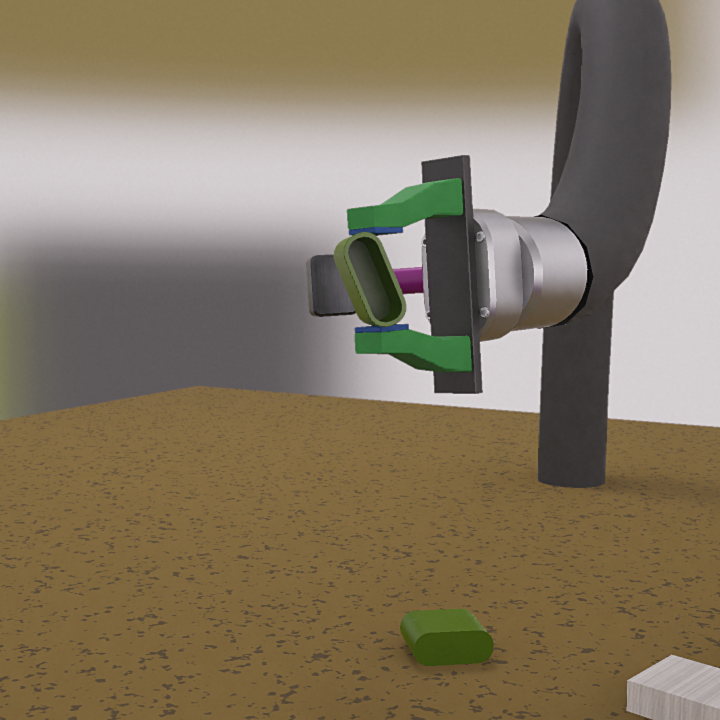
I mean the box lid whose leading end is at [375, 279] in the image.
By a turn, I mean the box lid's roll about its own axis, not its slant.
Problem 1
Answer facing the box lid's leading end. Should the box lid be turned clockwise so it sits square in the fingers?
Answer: yes
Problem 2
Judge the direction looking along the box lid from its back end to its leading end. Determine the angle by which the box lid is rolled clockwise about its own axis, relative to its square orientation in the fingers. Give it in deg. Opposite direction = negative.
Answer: 19
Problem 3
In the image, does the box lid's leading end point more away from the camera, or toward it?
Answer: toward
